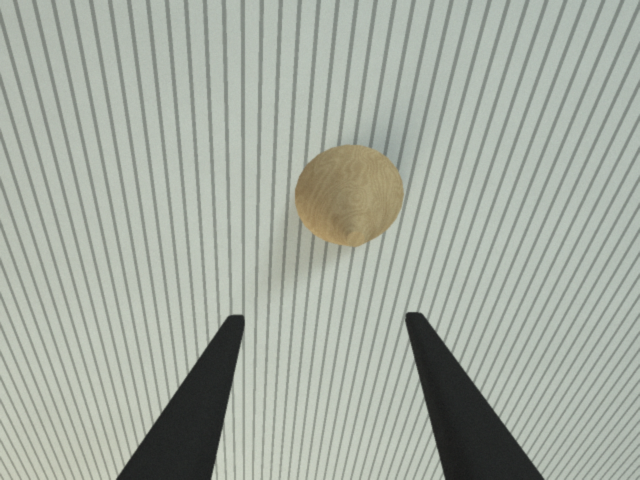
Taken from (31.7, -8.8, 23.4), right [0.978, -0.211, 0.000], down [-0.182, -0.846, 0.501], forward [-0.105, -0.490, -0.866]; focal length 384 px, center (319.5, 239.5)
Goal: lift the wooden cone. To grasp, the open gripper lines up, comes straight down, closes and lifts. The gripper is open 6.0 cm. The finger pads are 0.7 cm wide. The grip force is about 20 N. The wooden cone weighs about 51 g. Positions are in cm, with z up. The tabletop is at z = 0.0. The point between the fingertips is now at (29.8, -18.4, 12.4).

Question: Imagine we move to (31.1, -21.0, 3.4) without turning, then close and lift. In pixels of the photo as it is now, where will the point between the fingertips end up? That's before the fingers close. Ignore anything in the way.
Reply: (353, 246)

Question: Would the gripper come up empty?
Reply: Yes
